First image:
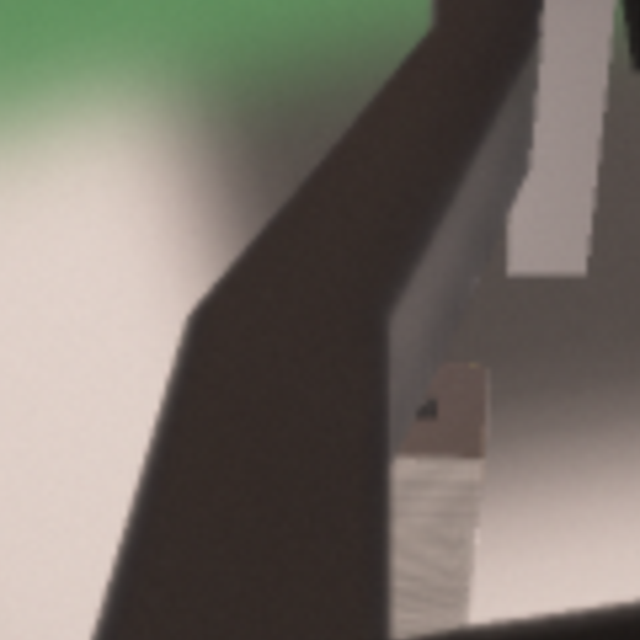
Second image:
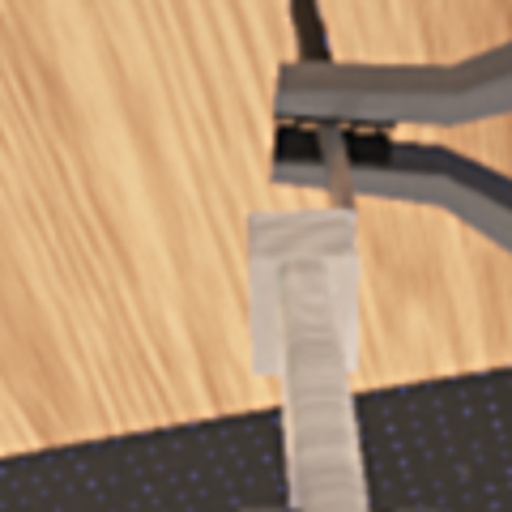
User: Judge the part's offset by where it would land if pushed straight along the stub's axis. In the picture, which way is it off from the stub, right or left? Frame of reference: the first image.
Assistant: left
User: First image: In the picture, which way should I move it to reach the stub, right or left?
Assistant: right
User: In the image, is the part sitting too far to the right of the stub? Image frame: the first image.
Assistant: No
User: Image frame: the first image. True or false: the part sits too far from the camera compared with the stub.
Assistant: True
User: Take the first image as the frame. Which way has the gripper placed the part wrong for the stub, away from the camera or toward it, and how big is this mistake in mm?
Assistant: Away from the camera, 8.6 mm.
